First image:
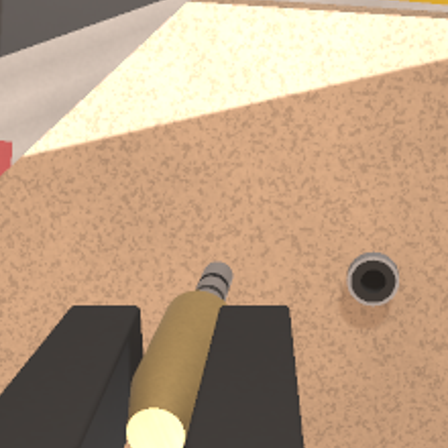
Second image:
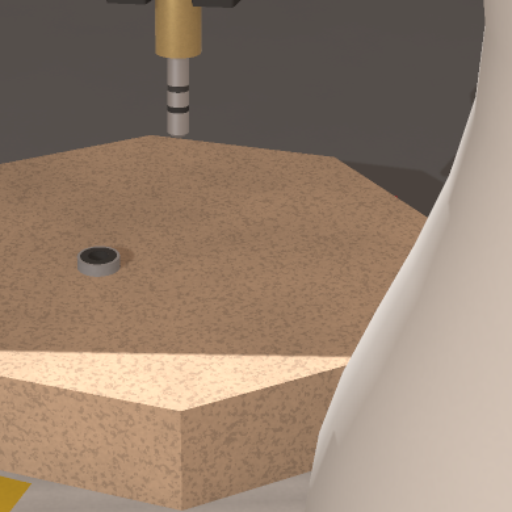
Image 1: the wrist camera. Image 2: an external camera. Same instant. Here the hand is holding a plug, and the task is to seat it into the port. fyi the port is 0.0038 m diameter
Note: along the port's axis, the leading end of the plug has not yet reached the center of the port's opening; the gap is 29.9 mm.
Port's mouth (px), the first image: (373, 281)
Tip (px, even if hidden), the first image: (218, 273)
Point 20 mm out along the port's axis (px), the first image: (375, 332)
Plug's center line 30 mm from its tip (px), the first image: (169, 399)
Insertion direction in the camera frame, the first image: [0.03, -0.25, 0.97]
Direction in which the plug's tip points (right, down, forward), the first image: [0.03, -0.30, 0.95]
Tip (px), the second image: (178, 134)
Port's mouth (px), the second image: (98, 255)
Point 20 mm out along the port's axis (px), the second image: (94, 153)
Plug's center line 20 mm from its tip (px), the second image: (178, 15)
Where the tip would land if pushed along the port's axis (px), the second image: (180, 297)
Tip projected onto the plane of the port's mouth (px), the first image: (247, 208)
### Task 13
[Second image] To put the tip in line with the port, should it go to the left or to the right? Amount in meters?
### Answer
Left, 0.0142 m
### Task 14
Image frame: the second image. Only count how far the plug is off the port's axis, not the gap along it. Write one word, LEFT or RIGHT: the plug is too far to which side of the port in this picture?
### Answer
RIGHT
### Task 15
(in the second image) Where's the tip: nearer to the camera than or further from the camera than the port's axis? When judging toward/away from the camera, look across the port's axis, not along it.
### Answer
Nearer
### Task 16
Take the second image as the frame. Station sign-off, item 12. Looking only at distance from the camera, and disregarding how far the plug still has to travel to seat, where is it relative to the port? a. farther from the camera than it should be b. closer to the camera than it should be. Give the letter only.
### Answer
b
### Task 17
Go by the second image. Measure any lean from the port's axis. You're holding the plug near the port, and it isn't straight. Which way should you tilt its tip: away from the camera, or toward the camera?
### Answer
away
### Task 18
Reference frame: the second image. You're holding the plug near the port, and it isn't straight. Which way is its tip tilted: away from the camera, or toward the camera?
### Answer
toward
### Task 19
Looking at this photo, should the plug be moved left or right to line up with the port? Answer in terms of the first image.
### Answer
It should be moved right.
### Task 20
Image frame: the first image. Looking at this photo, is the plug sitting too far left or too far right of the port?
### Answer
It's sitting too far left.
